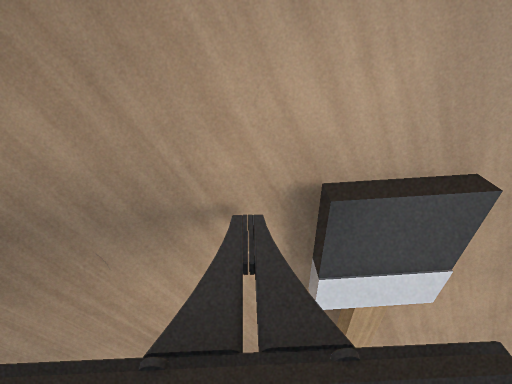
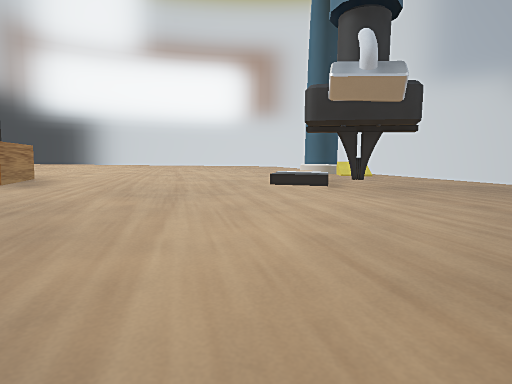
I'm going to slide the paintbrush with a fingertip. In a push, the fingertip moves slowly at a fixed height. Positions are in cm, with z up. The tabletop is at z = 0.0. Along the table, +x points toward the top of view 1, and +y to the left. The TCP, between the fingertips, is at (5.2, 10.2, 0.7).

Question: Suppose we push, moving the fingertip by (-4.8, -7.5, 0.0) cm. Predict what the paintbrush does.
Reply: It slides, and turns clockwise by about 15° (seen from above).
